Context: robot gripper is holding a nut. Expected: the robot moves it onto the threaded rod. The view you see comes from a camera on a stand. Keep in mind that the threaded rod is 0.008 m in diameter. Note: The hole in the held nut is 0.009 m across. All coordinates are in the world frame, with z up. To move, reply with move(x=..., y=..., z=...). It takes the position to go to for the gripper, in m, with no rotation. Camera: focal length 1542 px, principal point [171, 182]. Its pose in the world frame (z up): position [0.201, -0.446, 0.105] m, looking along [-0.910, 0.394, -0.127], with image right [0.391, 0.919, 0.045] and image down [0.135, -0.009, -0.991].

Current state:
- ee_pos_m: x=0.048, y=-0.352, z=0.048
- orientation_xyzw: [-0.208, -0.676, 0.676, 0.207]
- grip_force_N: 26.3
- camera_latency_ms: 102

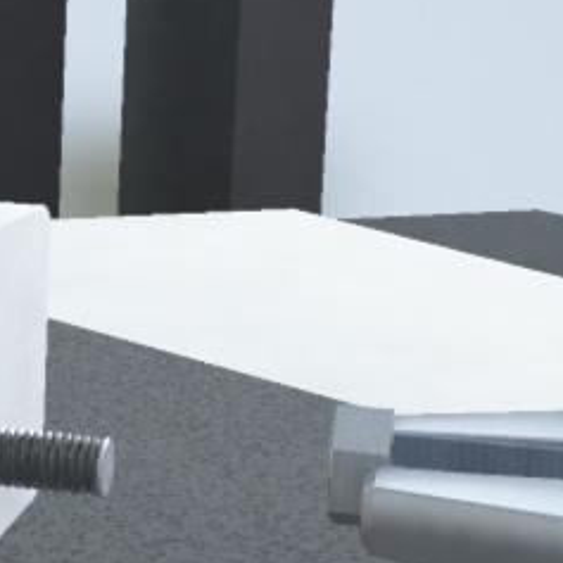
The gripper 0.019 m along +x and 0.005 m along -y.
move(x=0.067, y=-0.357, z=0.048)
